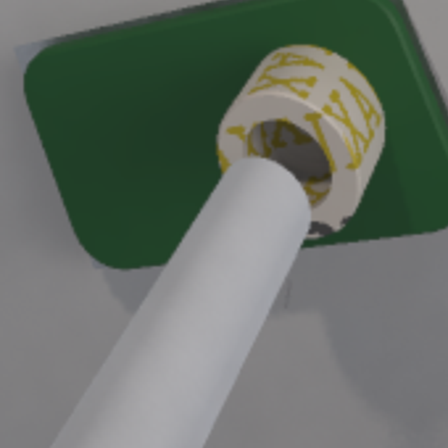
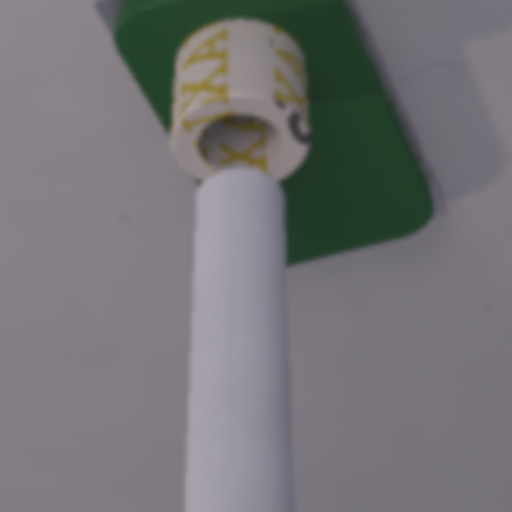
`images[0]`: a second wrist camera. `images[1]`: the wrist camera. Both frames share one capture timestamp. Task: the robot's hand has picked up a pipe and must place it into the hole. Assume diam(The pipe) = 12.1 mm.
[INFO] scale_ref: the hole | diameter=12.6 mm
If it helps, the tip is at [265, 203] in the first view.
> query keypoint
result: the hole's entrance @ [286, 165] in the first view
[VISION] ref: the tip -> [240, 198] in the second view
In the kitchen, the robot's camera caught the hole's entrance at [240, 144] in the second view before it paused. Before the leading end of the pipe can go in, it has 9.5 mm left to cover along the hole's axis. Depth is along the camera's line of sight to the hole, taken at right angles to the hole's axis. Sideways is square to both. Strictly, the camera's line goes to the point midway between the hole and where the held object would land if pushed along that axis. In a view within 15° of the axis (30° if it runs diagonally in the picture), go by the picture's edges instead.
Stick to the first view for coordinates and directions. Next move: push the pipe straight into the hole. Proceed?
Yes. It's lined up and straight, so guide it straight in.
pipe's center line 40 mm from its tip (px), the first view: [149, 410]
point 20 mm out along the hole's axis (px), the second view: [240, 263]
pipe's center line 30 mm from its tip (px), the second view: [240, 407]
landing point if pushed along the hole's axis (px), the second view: [240, 144]
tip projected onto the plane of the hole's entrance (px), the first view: [286, 165]
